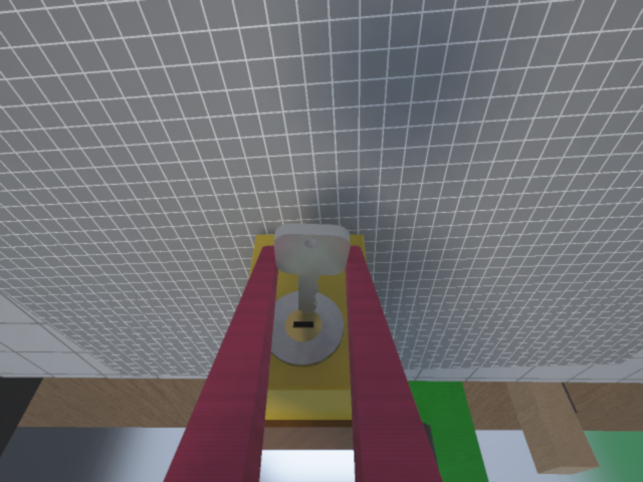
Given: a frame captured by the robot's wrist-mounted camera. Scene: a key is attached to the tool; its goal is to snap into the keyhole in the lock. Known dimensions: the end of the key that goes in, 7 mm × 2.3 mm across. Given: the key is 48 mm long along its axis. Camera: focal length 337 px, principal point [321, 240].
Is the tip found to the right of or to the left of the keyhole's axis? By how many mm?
2 mm right
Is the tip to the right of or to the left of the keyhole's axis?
Right
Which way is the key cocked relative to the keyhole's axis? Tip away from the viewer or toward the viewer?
Away
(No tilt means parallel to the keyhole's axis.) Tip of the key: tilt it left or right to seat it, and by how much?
Right by 2.8°
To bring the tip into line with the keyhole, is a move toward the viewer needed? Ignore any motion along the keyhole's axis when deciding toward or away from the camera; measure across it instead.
Yes
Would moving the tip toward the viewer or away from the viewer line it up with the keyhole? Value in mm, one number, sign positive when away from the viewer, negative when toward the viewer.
-5
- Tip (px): [308, 310]
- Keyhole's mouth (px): [303, 324]
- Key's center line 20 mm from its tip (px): [309, 284]
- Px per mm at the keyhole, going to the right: 2.9
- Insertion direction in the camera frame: [0.00, 0.67, 0.74]
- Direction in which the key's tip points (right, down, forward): [-0.06, 0.59, 0.81]
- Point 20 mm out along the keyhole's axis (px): [300, 293]
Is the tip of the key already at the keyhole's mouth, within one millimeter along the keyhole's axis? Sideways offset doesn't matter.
Yes
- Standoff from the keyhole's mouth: 0 mm
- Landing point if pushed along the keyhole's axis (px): [308, 311]
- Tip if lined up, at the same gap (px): [303, 324]
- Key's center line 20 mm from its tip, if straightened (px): [306, 278]
